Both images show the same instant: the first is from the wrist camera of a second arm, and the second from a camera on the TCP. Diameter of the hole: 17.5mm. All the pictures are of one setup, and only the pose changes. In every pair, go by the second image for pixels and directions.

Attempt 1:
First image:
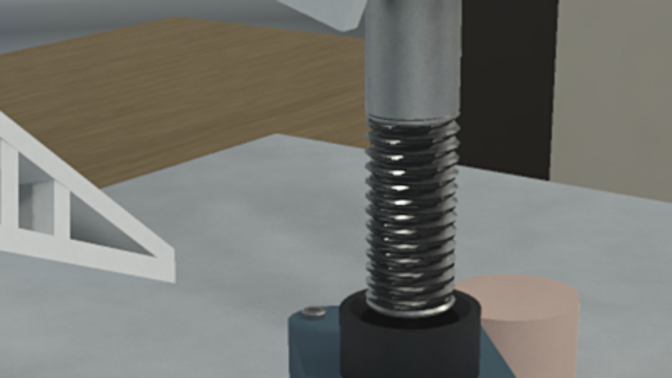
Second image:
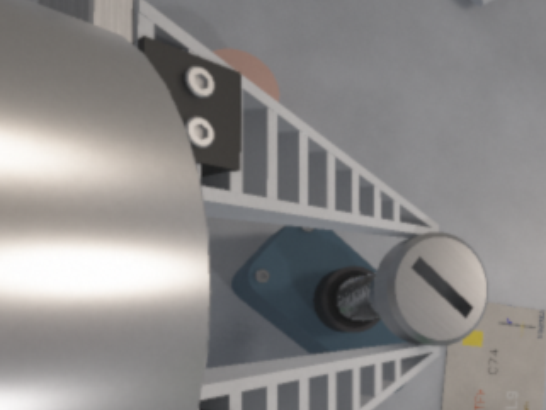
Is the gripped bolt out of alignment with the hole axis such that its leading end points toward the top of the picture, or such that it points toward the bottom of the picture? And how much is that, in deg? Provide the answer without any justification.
0 deg
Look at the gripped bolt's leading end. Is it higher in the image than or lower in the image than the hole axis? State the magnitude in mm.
0.0 mm

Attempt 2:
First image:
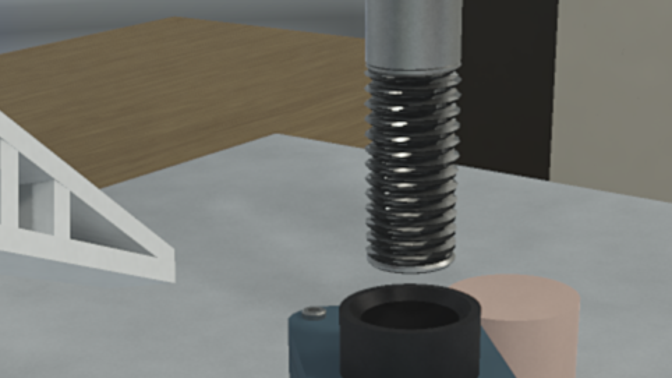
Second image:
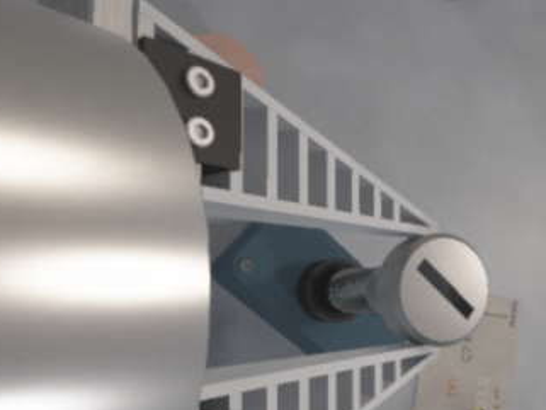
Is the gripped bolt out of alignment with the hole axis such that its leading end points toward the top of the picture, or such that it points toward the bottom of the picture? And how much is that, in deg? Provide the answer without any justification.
0 deg
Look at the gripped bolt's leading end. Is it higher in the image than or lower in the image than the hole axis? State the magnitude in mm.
0.0 mm

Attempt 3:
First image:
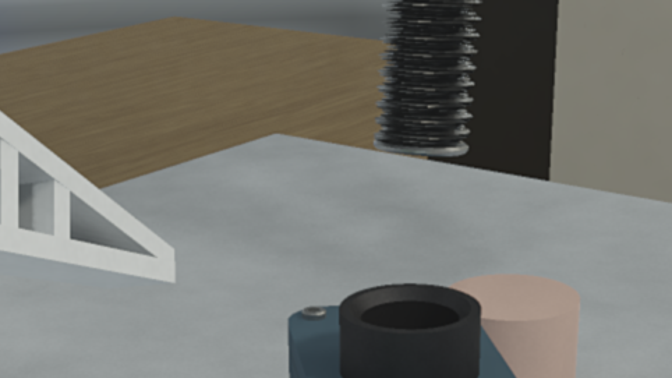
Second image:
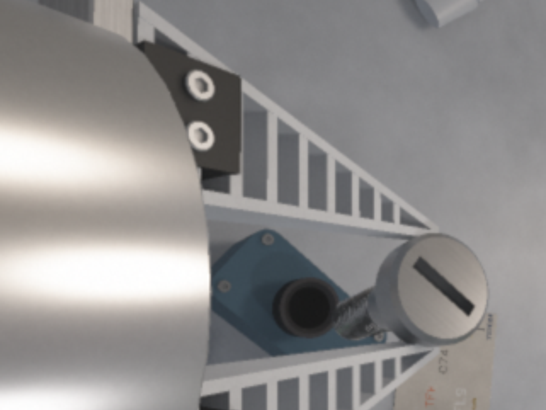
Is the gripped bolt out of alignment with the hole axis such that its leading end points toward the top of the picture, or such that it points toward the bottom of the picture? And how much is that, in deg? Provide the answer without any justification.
Down, 8 deg
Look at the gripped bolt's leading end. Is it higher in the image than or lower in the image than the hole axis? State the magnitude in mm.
Lower, 4.5 mm
